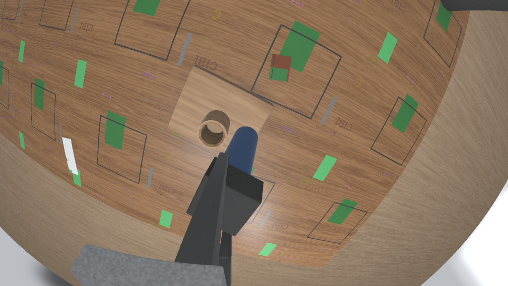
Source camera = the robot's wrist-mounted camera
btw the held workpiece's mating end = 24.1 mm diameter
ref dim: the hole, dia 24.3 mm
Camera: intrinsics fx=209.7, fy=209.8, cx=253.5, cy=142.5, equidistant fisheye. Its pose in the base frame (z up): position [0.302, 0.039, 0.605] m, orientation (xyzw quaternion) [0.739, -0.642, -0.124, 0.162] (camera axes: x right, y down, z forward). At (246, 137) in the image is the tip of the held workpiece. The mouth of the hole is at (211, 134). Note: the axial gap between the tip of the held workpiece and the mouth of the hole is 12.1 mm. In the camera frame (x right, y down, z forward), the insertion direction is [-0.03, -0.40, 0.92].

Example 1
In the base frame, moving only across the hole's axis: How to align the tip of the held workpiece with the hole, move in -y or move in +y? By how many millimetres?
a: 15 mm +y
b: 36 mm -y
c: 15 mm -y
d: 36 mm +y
d
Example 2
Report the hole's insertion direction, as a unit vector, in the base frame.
[0.00, 0.00, -1.00]
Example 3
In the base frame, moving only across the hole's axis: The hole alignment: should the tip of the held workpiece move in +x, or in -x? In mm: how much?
-x, 6 mm
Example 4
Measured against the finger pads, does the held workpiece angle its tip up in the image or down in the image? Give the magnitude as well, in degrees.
down, 1°
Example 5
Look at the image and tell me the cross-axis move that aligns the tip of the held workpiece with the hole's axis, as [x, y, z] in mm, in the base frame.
[-6.3, 36.0, 0.0]
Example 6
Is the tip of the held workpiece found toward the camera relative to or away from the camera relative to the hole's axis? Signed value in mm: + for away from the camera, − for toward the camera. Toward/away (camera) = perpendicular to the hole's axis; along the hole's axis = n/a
-11
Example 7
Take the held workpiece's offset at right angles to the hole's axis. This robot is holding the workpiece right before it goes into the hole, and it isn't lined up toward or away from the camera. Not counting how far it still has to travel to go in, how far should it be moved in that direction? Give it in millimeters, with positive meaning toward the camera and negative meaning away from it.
-11 mm
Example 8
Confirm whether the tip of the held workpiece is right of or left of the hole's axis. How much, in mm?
right, 35 mm
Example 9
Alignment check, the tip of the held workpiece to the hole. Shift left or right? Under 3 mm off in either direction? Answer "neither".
left
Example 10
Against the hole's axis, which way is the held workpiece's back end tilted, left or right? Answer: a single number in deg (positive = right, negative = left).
-7
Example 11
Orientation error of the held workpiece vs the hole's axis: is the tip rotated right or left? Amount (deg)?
right, 7°
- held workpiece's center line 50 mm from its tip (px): (237, 161)
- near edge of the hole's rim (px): (213, 124)
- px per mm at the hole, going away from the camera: 0.9
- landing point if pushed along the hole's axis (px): (246, 133)
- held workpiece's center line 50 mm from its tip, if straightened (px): (245, 162)
